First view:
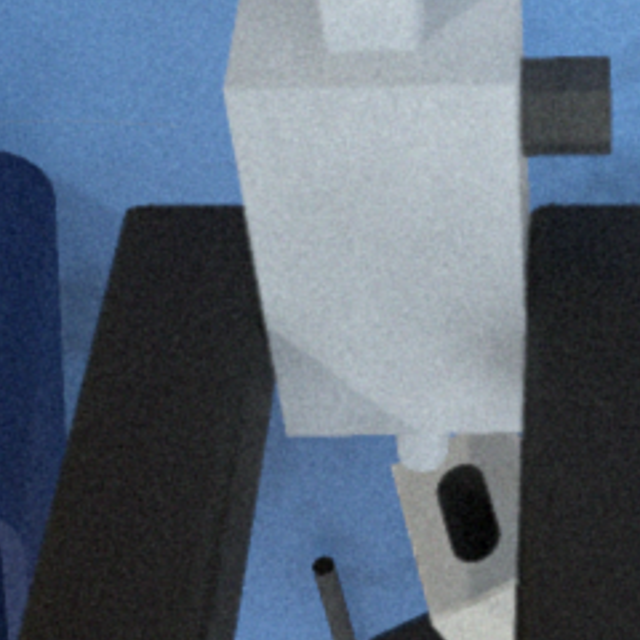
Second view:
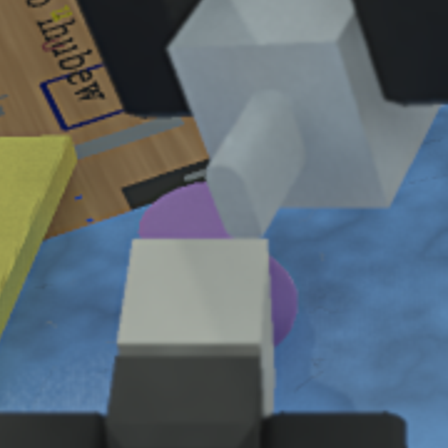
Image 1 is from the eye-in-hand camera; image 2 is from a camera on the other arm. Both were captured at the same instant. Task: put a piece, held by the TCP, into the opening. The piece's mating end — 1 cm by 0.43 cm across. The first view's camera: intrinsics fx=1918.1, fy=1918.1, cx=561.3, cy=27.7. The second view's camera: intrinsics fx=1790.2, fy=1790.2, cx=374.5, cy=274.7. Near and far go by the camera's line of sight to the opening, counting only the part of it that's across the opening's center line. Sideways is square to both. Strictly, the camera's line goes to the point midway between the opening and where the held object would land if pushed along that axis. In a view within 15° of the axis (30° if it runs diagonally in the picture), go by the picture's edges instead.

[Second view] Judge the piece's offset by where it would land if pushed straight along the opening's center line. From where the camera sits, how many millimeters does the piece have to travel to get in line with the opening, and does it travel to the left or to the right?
1.6 mm, to the left
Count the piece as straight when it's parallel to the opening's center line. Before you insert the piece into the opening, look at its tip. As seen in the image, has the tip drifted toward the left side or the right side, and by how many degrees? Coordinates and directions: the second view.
The left side, 18 degrees
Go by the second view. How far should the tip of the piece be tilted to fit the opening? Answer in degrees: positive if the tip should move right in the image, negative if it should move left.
+18°
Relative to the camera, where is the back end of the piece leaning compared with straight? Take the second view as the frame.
Toward the camera
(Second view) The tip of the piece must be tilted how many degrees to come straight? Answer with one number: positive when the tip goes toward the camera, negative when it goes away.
+3°
